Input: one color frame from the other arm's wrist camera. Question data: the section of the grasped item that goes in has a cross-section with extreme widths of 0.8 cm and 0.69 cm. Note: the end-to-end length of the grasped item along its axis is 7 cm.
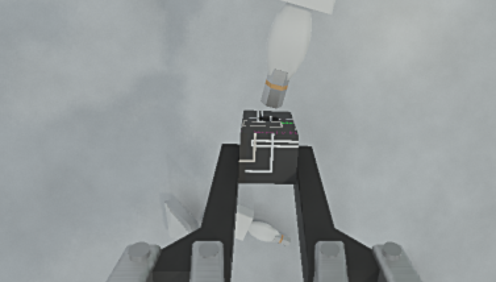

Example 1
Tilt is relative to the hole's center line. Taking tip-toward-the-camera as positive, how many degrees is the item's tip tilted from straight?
-7 degrees

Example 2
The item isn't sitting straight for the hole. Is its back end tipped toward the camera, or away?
Toward

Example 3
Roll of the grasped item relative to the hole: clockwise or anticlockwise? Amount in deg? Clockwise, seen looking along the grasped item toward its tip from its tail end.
Can't tell exactly from this view: somewhere between 20 deg clockwise and 8 deg anticlockwise. I'd look again from closer, or from another side.

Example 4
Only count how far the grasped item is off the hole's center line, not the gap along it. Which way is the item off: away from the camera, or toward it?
away

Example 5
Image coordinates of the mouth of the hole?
[269, 118]

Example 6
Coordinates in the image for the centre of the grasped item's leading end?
[271, 104]

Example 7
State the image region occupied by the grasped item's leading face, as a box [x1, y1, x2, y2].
[260, 100, 281, 108]

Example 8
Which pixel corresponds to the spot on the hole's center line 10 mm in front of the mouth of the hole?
[270, 90]

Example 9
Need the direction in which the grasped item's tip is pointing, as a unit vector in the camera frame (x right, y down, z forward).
[-0.28, 0.92, 0.26]

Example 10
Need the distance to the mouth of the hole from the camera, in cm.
15.0 cm

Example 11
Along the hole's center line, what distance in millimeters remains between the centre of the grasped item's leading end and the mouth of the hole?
4 mm

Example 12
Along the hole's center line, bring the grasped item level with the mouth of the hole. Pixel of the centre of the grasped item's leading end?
[270, 114]

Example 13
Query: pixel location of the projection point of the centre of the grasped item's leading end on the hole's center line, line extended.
[269, 108]
